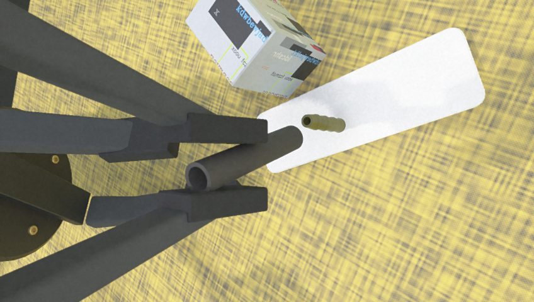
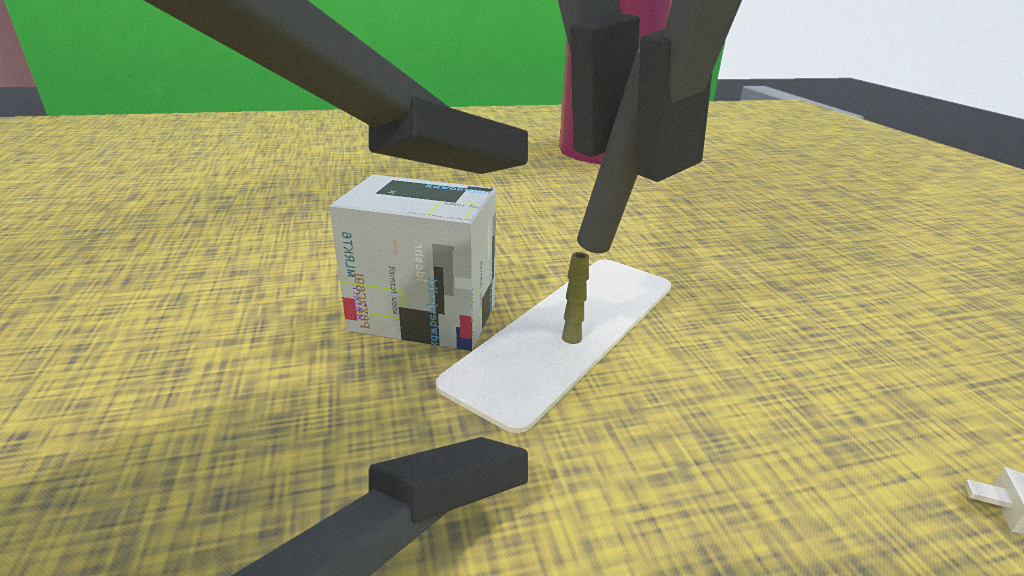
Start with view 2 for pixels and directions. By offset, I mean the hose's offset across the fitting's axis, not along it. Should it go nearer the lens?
No
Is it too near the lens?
Yes
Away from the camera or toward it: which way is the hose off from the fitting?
toward
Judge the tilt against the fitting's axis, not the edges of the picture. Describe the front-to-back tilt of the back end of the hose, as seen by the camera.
Leaning toward the camera
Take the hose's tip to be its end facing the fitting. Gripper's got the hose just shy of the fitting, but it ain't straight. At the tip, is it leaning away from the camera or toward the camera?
Away
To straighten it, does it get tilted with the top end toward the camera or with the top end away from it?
Top away
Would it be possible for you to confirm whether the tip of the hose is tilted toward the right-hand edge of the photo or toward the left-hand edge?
It is tilted toward the left-hand edge.
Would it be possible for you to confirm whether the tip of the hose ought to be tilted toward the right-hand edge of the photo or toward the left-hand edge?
It ought to be tilted toward the right-hand edge.
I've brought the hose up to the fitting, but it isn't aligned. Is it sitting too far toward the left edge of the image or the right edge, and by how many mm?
The right edge, 3.3 mm
